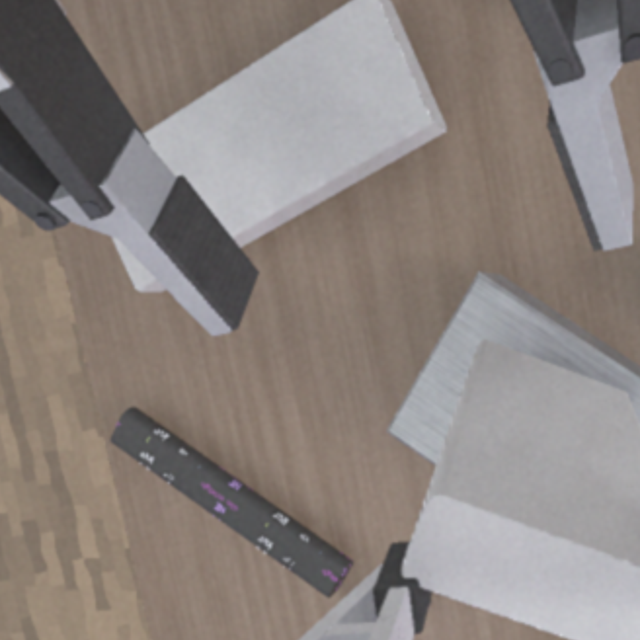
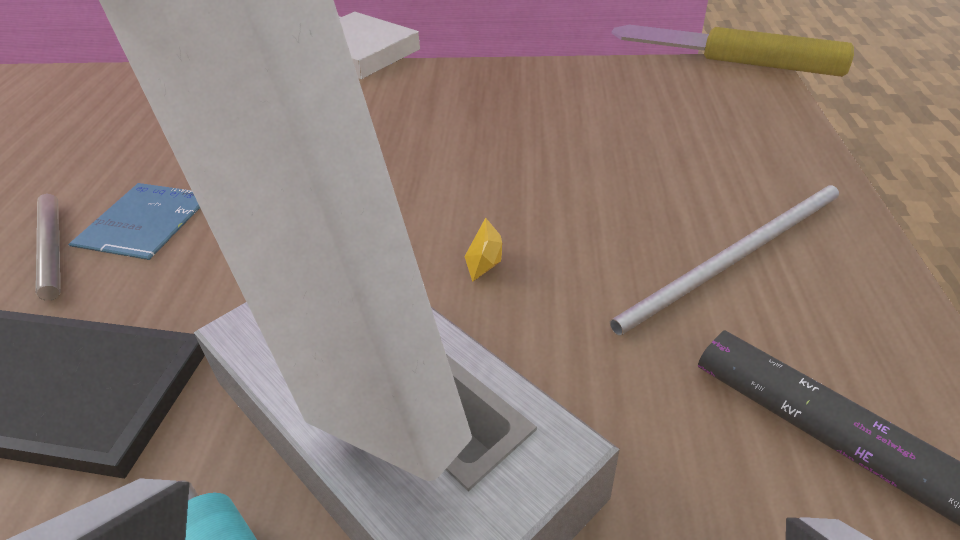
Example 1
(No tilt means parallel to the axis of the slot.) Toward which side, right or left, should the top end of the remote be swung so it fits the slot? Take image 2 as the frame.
right
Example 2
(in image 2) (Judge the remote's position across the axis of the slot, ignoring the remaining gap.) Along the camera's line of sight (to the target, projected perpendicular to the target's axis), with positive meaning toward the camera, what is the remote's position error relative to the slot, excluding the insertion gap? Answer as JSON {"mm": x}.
{"mm": 16.1}
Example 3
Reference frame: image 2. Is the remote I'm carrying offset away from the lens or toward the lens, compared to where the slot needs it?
It's offset toward the lens.
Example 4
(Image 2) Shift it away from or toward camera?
Away
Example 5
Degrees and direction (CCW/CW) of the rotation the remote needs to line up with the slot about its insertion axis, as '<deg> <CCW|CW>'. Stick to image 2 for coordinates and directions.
11 CW
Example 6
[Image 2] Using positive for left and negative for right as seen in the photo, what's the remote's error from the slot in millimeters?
+13.7 mm
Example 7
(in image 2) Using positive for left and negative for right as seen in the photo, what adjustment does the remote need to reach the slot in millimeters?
-13.7 mm
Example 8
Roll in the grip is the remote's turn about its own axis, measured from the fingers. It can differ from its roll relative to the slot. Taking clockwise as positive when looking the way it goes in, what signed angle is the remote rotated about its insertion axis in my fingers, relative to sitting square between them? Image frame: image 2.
25°
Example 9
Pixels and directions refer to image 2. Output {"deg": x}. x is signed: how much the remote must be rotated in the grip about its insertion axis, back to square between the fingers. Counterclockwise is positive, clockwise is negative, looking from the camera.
{"deg": 25}
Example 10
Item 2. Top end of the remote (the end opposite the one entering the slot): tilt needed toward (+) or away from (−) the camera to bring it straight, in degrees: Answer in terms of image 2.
14°
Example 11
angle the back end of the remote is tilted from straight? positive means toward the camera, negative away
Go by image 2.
-14°
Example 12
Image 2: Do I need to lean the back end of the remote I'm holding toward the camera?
Yes.
